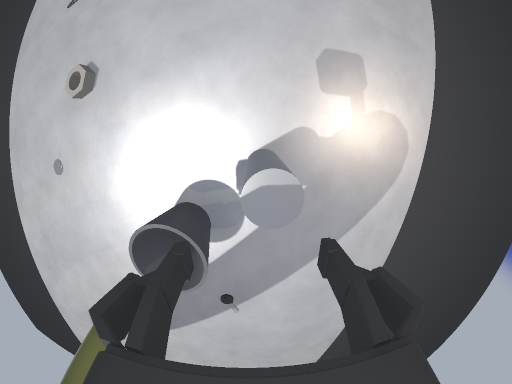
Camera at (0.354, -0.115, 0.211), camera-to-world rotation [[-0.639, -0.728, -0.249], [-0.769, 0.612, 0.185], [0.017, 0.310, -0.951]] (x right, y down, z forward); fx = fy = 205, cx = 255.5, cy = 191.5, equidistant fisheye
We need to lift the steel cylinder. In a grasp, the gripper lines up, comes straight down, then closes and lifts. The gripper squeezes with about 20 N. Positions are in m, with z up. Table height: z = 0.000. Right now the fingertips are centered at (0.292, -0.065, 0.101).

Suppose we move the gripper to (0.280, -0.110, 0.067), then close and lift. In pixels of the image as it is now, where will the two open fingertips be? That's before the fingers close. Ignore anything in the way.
(253, 209) and (356, 205)

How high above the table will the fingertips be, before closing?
0.067 m

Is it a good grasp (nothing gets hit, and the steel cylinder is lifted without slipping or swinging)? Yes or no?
No

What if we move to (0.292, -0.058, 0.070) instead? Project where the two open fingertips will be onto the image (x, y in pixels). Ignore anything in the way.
(195, 238) and (301, 236)

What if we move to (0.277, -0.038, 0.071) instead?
(192, 260) and (291, 259)

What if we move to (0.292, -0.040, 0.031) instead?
(192, 228) and (277, 227)

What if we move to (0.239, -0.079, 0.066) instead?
(255, 262) and (346, 255)

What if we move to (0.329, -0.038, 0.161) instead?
(83, 292) and (254, 317)

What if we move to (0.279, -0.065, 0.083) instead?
(209, 252) and (320, 248)

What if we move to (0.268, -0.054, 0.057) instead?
(214, 250) and (307, 247)

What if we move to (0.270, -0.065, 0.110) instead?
(212, 283) and (337, 277)
